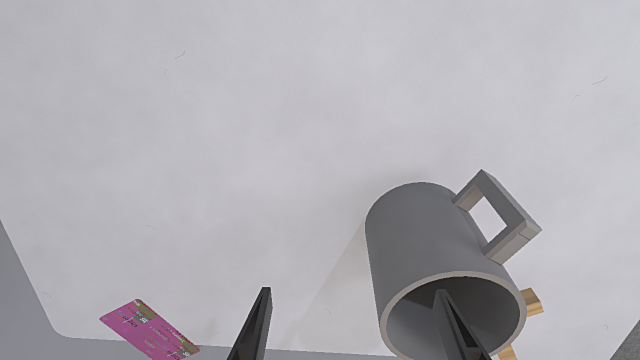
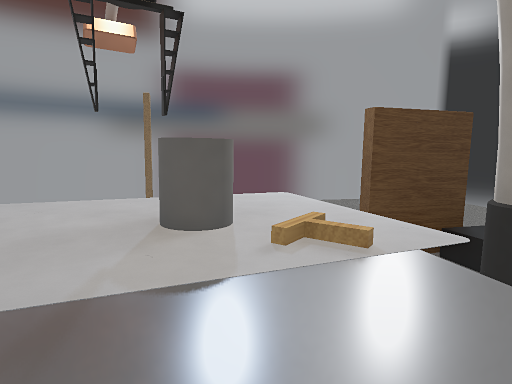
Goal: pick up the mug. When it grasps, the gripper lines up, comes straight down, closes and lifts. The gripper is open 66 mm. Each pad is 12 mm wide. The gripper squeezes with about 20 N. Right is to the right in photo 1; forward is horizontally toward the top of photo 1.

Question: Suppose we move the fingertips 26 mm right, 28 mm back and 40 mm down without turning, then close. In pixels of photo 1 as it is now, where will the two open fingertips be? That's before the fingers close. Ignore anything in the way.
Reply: (332, 278) and (453, 279)

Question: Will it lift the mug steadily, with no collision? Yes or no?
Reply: Yes
